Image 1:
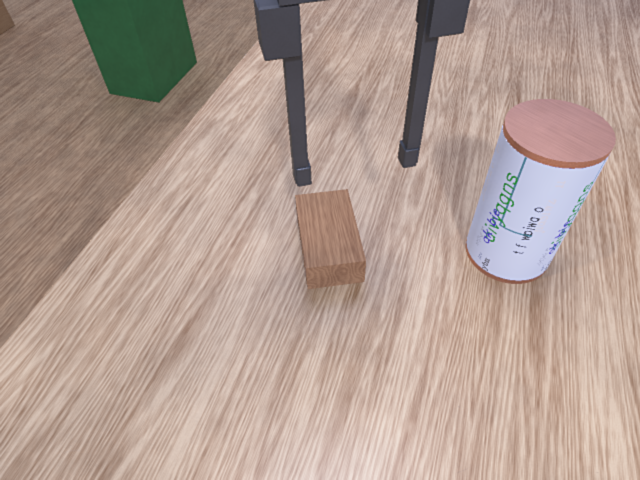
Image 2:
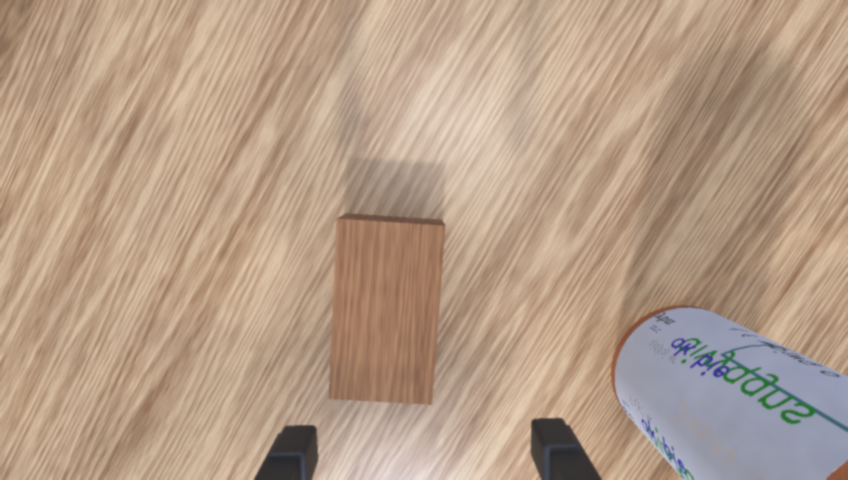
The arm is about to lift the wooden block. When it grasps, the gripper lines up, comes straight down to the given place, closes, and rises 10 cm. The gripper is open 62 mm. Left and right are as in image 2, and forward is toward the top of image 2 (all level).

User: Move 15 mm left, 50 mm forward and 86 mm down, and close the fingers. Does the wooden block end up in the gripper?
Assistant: Yes

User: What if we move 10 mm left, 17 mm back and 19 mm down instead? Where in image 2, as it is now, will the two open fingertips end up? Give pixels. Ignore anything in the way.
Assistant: [301, 460] and [486, 454]

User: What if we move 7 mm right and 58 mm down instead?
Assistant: [365, 365] and [516, 360]
